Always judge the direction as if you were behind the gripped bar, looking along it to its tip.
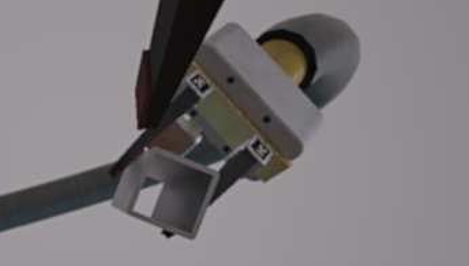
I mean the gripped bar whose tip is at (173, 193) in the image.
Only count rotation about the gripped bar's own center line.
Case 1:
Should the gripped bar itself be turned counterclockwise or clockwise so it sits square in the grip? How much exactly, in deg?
counterclockwise, 27°
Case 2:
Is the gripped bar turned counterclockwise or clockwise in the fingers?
clockwise
